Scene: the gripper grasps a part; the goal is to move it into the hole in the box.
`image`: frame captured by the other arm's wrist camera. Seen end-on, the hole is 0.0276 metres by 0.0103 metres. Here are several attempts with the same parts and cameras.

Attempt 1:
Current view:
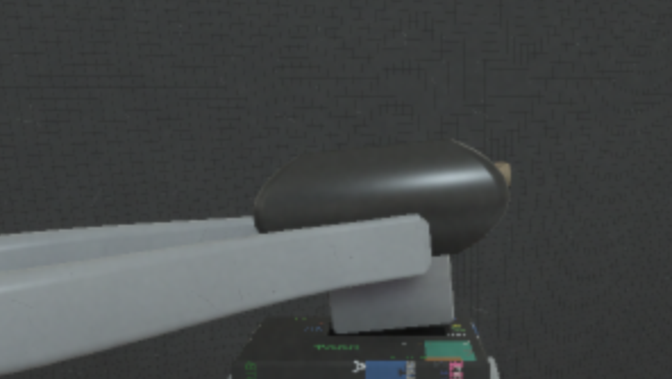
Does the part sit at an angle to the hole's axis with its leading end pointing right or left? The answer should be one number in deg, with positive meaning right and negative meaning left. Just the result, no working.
6

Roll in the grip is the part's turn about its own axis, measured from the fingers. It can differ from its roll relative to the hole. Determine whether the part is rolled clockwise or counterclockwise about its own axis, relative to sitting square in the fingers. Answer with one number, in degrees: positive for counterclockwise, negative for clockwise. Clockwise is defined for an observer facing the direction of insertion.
-15

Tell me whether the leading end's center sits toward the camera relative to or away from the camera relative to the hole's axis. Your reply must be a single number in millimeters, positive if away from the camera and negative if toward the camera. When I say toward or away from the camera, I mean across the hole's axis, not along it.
-6.0
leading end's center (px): (393, 322)
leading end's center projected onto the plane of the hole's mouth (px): (393, 335)

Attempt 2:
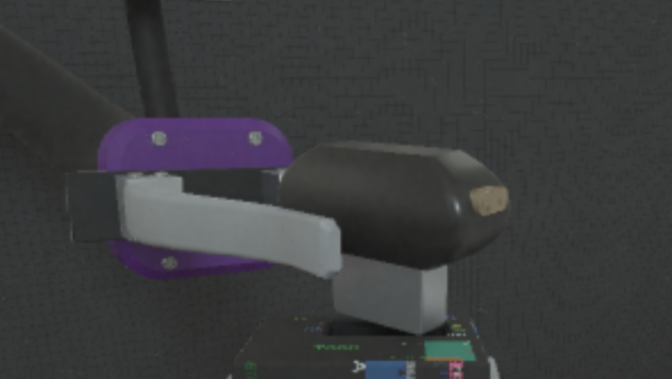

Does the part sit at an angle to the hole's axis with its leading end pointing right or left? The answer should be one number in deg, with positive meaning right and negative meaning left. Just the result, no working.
0

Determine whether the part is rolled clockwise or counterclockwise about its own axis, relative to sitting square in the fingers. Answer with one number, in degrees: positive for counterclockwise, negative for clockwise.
19

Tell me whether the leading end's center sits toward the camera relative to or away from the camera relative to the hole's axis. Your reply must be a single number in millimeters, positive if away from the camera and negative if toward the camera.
0.0
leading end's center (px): (388, 317)
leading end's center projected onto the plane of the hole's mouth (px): (388, 328)

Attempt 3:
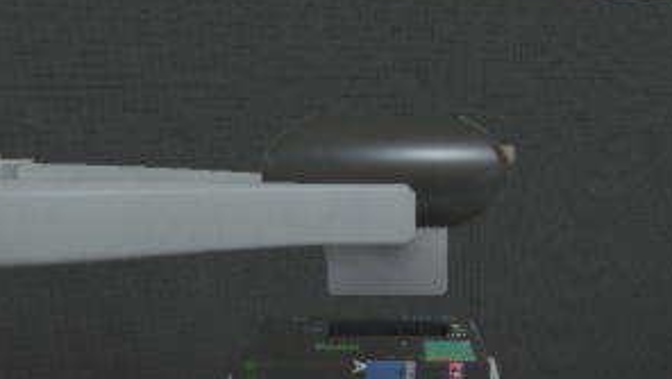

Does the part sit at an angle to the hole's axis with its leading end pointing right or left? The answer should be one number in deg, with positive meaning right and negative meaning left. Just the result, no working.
0

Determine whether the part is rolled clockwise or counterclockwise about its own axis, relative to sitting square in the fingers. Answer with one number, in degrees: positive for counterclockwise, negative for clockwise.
0

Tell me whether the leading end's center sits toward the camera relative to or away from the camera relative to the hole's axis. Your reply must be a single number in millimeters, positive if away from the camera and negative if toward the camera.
0.0
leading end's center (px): (386, 291)
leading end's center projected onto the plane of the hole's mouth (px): (386, 328)
